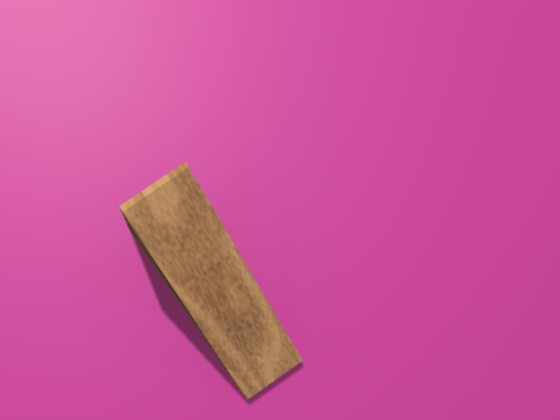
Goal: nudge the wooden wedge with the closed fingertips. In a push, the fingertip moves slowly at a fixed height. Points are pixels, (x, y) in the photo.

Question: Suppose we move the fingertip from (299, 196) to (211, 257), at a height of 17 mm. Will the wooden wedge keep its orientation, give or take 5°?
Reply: Yes.
